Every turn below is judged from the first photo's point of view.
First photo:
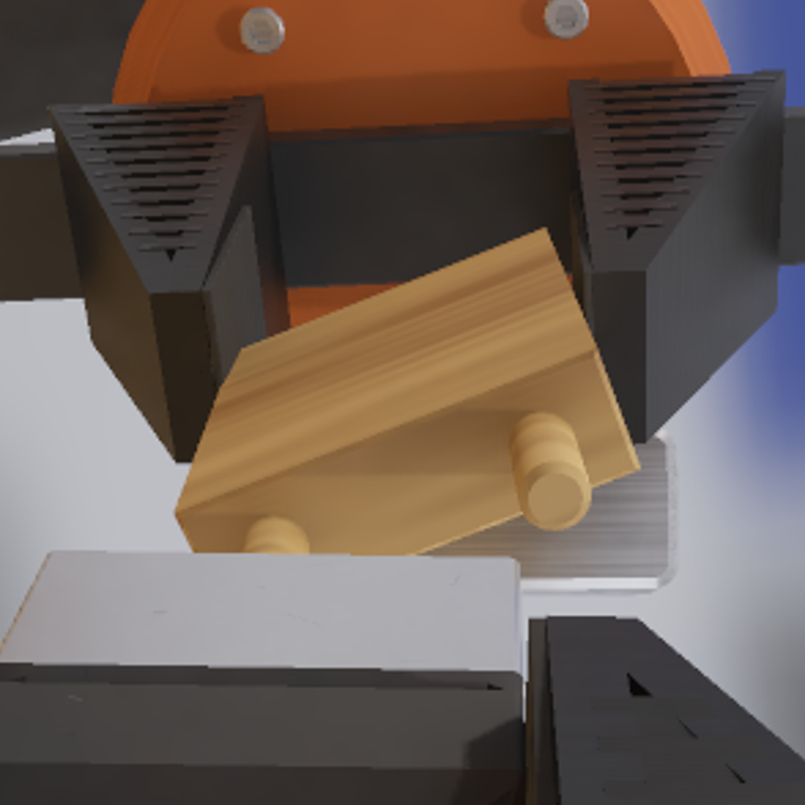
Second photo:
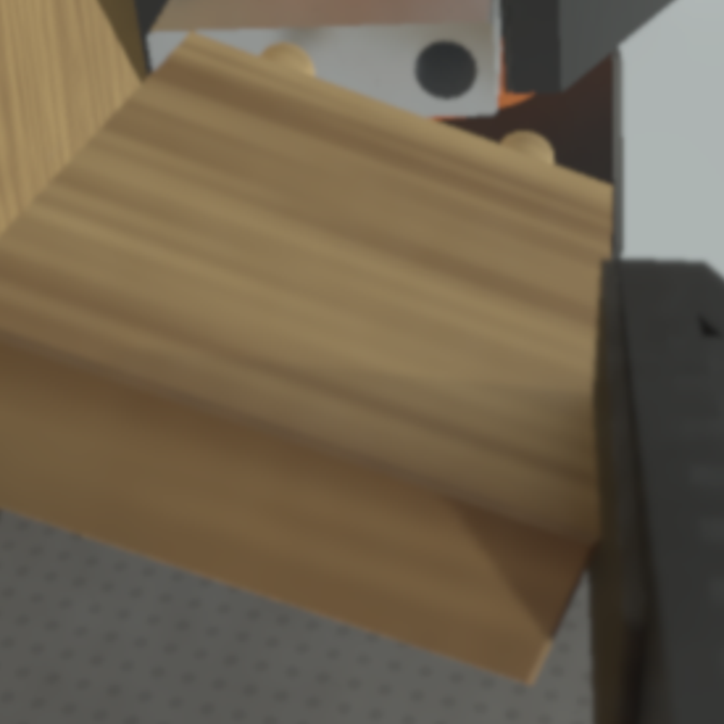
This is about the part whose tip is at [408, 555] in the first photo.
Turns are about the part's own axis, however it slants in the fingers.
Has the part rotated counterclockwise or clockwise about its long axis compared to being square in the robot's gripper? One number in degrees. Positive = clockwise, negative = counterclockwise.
-18

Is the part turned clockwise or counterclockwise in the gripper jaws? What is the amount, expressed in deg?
18 deg counterclockwise
